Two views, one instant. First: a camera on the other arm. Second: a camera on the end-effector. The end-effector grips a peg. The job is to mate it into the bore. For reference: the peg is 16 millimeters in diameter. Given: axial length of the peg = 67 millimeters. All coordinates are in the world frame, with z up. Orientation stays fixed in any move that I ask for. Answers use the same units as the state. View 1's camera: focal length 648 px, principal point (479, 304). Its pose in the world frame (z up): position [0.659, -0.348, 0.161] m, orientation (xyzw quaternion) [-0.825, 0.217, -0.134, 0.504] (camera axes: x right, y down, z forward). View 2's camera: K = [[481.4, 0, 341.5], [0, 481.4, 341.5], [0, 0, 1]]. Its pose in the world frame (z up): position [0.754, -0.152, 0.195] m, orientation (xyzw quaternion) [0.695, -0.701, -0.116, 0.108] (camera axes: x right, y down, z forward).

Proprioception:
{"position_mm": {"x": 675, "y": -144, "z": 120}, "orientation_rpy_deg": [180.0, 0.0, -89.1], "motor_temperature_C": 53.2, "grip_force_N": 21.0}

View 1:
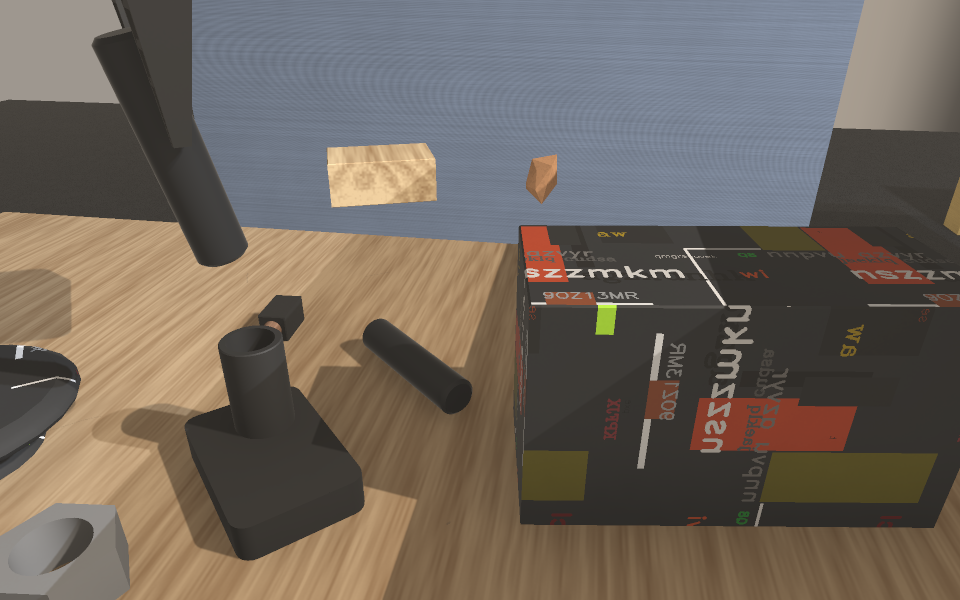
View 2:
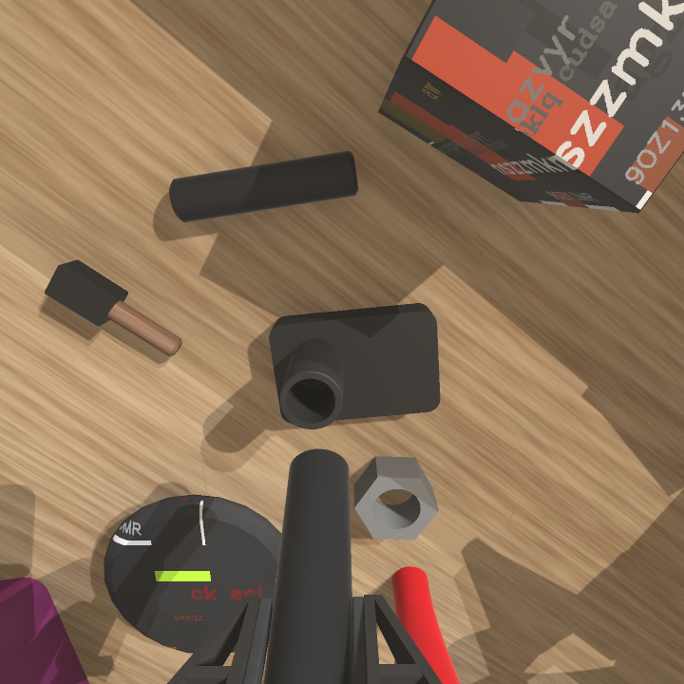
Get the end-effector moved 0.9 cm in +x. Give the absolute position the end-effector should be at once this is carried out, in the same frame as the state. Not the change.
{"x": 684, "y": -144, "z": 120}
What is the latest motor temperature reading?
53.2 C
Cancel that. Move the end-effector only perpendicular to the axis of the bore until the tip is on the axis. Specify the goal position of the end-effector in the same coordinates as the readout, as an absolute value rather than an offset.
{"x": 679, "y": -139, "z": 120}
